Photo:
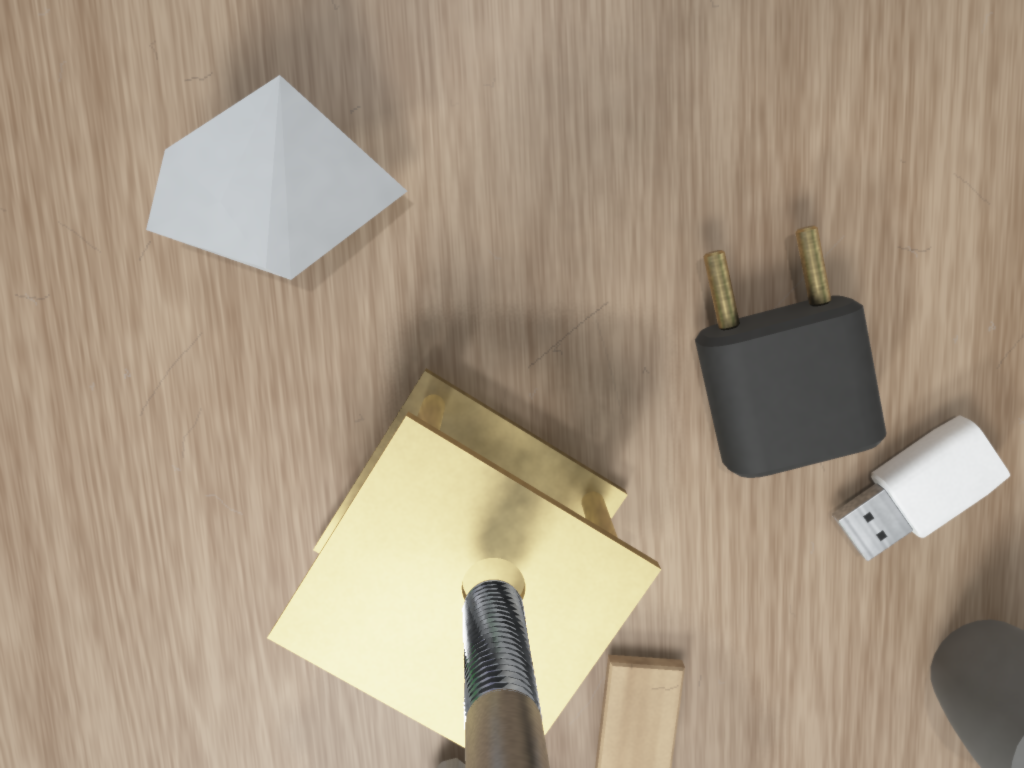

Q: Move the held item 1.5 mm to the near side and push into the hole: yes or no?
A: No. That move goes the wrong way. Tilt the held item's back end 2° left, pivoting on its tip. Shift the held item 1.5 mm to the far side. Then guide it straight in.
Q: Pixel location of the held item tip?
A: (493, 606)
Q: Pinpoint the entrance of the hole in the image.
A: (493, 588)
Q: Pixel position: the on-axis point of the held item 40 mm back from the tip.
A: (505, 748)
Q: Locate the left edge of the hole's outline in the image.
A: (461, 587)
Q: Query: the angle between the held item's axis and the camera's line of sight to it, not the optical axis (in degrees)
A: 25°
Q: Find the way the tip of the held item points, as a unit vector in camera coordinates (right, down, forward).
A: [-0.06, -0.19, 0.98]
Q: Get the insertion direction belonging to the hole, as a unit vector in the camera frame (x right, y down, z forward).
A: [-0.02, -0.20, 0.98]
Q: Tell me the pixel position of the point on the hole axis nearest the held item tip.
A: (493, 614)
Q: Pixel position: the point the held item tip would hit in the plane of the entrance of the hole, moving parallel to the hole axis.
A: (493, 580)
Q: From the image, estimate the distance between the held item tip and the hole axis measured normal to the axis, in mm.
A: 1.5 mm
